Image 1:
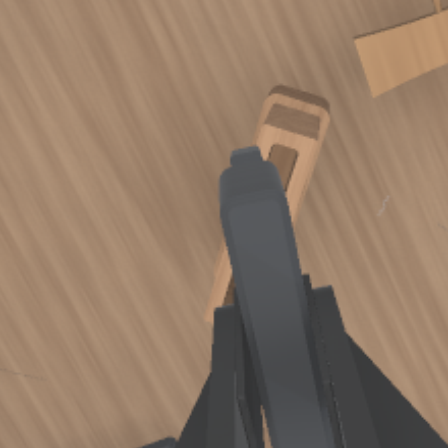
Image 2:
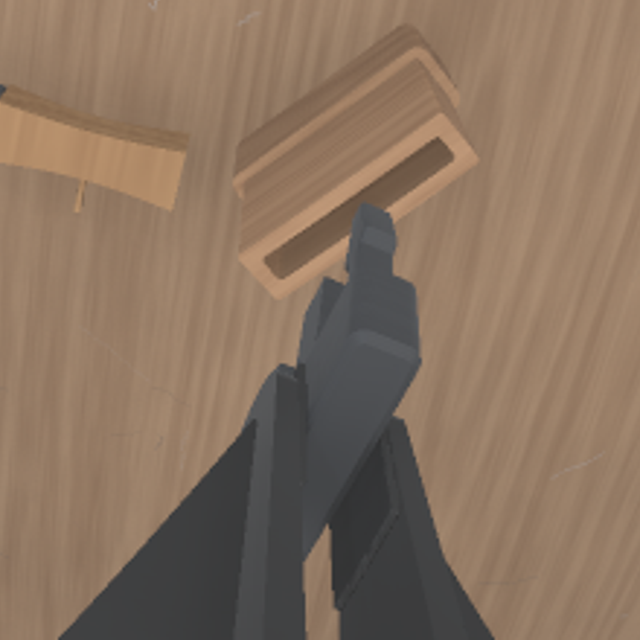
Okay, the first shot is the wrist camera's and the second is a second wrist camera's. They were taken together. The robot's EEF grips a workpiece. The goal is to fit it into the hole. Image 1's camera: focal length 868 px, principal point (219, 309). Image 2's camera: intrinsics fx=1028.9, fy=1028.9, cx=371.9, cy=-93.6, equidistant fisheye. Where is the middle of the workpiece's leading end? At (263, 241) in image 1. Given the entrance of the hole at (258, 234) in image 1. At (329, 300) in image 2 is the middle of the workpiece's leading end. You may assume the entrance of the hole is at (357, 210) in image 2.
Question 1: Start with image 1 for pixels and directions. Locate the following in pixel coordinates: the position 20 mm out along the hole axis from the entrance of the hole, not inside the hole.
(248, 265)
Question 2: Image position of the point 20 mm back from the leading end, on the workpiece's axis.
(270, 280)
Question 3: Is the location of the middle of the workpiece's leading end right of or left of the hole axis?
Right
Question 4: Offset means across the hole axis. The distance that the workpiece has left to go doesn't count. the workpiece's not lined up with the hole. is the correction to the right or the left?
to the left
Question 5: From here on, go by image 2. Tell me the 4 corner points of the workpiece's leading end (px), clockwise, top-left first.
(361, 200), (393, 214), (300, 392), (270, 379)
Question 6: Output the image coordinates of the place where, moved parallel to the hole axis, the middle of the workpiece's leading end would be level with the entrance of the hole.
(322, 227)
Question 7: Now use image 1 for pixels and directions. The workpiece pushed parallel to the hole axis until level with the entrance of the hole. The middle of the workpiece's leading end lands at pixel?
(273, 206)
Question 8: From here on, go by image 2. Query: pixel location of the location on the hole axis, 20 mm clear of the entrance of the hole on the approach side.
(368, 269)
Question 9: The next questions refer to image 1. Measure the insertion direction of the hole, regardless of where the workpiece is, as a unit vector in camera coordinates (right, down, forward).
[0.13, -0.35, 0.93]
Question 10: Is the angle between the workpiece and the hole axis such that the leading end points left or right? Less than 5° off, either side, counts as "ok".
Left
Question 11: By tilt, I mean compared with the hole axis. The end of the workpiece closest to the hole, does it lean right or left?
It leans left.
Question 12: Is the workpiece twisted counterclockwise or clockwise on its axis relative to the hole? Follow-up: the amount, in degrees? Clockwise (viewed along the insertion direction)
28° counterclockwise
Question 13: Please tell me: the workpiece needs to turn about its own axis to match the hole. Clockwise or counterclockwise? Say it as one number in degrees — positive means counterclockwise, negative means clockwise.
-28
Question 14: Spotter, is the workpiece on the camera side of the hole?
Yes
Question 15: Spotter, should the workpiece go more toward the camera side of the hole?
No
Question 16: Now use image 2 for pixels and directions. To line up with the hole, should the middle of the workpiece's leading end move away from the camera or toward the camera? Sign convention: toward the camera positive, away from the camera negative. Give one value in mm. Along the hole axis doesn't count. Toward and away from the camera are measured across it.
2.2
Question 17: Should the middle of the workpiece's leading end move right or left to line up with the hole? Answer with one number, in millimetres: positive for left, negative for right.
-6.1
